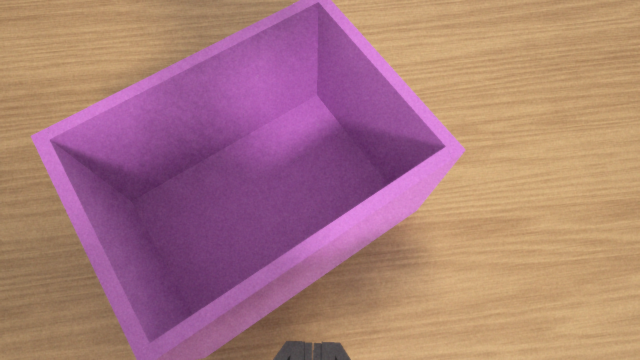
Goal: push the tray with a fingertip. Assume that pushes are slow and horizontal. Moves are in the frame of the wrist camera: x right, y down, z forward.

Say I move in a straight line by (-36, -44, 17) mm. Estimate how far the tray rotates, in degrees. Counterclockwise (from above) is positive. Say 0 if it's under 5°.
-33
